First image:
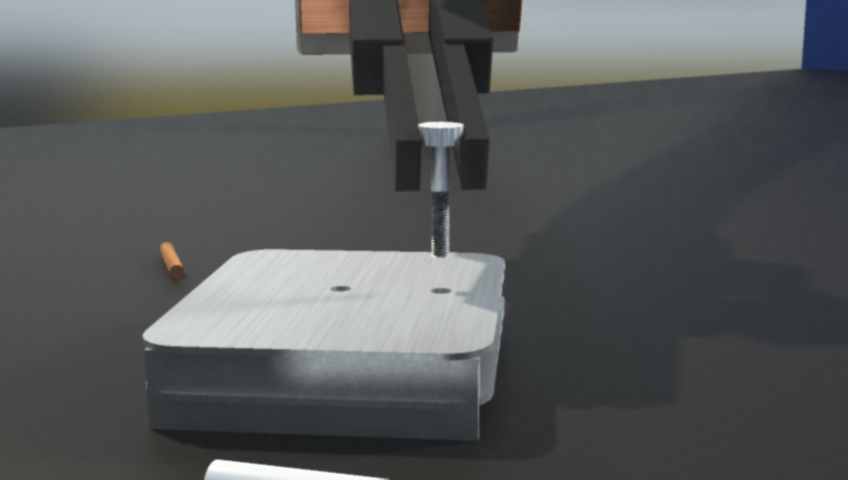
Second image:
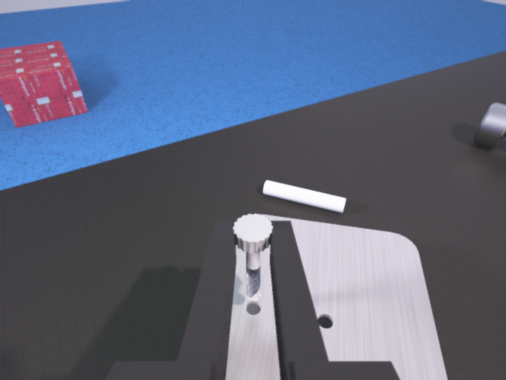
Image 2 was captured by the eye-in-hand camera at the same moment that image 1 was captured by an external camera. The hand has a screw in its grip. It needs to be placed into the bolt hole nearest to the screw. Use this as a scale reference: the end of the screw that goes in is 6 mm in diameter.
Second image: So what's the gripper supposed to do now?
It's lined up and straight, so guide it straight in.
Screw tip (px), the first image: (440, 256)
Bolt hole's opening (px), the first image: (440, 290)
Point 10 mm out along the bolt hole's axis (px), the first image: (440, 261)
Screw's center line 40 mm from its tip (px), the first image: (440, 133)
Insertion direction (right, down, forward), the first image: [0.01, 0.97, 0.22]
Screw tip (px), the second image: (253, 294)
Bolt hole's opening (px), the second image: (253, 308)
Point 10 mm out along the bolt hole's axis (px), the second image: (253, 295)
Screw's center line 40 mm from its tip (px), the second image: (252, 232)
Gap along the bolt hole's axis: 11.5 mm
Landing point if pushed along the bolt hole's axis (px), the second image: (253, 308)
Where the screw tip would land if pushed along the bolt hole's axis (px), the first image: (440, 290)
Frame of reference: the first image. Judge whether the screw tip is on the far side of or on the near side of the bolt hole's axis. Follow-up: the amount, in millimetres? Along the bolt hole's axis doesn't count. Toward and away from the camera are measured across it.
Far side, 0.5 mm
